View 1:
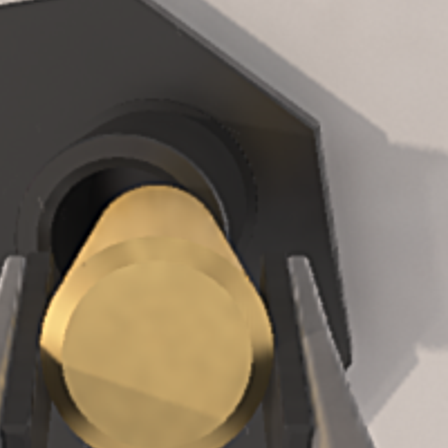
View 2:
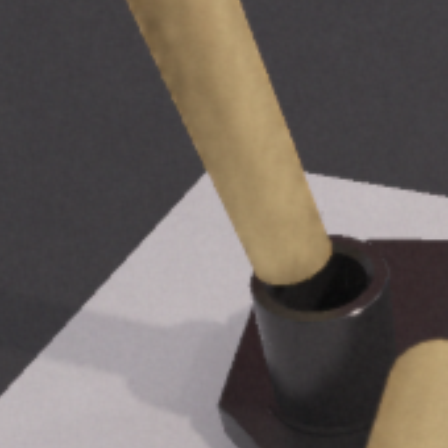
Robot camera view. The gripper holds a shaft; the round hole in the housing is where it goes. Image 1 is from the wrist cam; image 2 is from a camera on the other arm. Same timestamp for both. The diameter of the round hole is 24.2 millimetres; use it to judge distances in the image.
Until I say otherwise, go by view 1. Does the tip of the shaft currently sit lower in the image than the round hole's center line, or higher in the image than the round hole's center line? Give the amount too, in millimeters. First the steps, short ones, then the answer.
Tip at (156, 248), round hole at (120, 242)
Gap along the axis ≈ 3.4 mm
Pushed straight in, it lands at (159, 245)
Its miss has a component of 1.7 px toward the bottom of the picture
Scale that way ≈ 6.03 px/mm
Offset = 1.7 / 6.03 = 0.3 mm
Answer: 0.3 mm lower
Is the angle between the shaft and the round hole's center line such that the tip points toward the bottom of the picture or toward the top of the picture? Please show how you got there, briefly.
Tip at (156, 248)
50 mm back along its center line: (156, 281)
If it were straight, that would be at (106, 322)
The difference has a component of 40.7 px toward the top of the picture
At about 7.63 px/mm, that's 40.7 / 7.63 = 5.3 mm
Its rear end leans asin(5.3 / 50) = 6° that way, so its tip points toward the bottom of the picture
Answer: down
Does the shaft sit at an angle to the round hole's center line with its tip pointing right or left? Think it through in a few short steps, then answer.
Tip at (156, 248)
50 mm back along its center line: (156, 281)
If it were straight, that would be at (106, 322)
The difference has a component of 49.9 px right
At about 7.75 px/mm, that's 49.9 / 7.75 = 6.4 mm
Its rear end leans asin(6.4 / 50) = 7° that way, so its tip points left
Answer: left
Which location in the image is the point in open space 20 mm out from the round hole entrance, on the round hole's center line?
(100, 266)
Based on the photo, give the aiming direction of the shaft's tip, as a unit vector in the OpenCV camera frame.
[0.00, -0.11, 0.99]
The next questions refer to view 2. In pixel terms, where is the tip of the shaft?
(294, 261)
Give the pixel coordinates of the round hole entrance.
(319, 275)
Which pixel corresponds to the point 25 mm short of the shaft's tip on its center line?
(262, 186)
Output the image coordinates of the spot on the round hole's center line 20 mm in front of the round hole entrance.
(308, 212)
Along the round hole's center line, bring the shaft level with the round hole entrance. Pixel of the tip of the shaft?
(296, 271)
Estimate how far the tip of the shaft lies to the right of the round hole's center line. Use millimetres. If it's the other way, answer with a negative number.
-5.6
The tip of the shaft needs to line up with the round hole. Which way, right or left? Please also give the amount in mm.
5.6 mm right
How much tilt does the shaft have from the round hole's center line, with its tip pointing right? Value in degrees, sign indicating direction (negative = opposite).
+9
